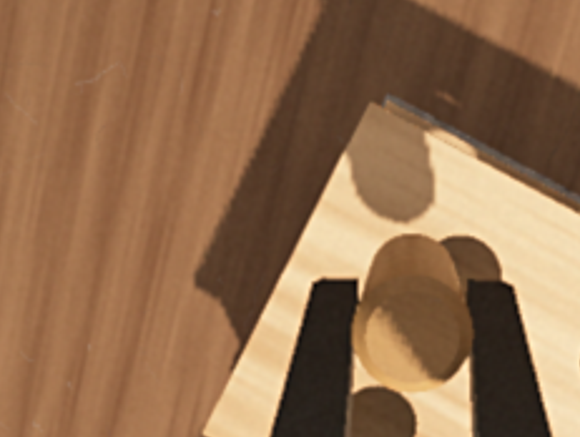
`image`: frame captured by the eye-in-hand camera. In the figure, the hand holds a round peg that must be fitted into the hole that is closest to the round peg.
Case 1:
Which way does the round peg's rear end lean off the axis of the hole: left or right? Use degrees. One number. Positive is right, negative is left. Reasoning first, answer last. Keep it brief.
Tip at [411, 274]
50 mm back along its center line: [412, 332]
If it were straight, that would be at [363, 345]
The difference has a component of 48.5 px right
At about 6.96 px/mm, that's 48.5 / 6.96 = 7.0 mm
Its rear end leans asin(7.0 / 50) = 8° that way, so its tip points left
Answer: 8
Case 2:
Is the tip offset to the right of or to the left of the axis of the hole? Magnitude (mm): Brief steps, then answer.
Tip at [411, 274], hole at [461, 274]
Gap along the axis ≈ 13.9 mm
Pushed straight in, it lands at [420, 260]
Its miss has a component of 40.4 px left
Scale that way ≈ 4.66 px/mm
Offset = 40.4 / 4.66 = 8.7 mm
Answer: 8.7 mm left
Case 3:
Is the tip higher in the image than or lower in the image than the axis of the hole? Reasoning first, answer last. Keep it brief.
Tip at [411, 274], hole at [461, 274]
Gap along the axis ≈ 13.9 mm
Pushed straight in, it lands at [420, 260]
Its miss has a component of 12.5 px toward the top of the picture
Scale that way ≈ 4.59 px/mm
Offset = 12.5 / 4.59 = 2.7 mm
Answer: Higher
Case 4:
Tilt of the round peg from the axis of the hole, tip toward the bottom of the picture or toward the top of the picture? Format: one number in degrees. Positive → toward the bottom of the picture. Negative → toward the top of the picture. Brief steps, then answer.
Tip at [411, 274]
50 mm back along its center line: [412, 332]
If it were straight, that would be at [363, 345]
The difference has a component of 14.0 px toward the top of the picture
At about 6.82 px/mm, that's 14.0 / 6.82 = 2.1 mm
Its rear end leans asin(2.1 / 50) = 2° that way, so its tip points toward the bottom of the picture
Answer: 2
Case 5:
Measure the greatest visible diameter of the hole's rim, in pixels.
82
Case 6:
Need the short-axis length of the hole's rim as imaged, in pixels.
79
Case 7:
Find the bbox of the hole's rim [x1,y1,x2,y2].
[420, 234, 501, 313]
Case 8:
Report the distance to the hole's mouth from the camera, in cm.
18.5 cm
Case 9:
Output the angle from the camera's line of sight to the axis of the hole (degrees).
13
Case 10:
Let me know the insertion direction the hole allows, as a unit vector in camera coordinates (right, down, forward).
[0.16, -0.16, 0.97]
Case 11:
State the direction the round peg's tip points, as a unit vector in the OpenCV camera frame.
[0.02, -0.12, 0.99]
